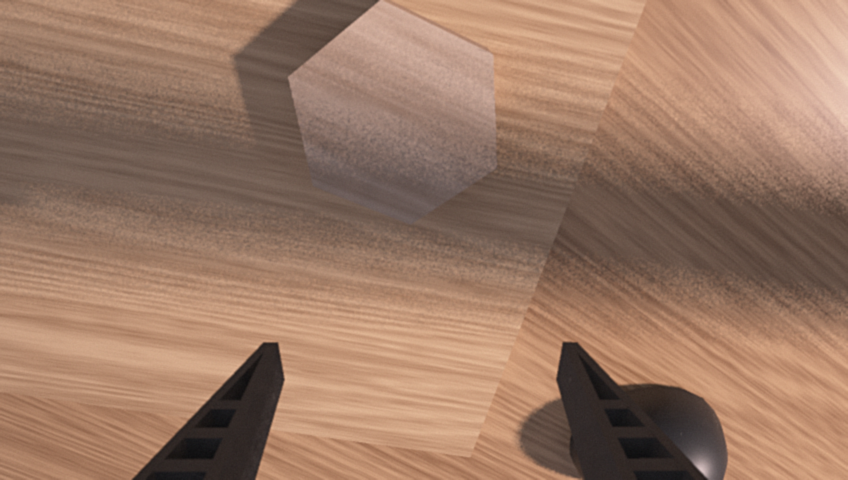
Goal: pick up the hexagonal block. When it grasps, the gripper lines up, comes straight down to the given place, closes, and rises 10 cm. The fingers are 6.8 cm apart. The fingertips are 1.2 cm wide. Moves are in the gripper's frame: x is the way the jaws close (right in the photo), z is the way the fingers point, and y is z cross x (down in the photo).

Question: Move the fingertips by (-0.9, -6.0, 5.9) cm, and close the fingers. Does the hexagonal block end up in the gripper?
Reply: Yes

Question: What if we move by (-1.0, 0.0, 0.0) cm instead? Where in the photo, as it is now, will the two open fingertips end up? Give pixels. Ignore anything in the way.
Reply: (239, 361) and (517, 361)

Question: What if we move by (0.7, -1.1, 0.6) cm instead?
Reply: (311, 309) and (589, 309)
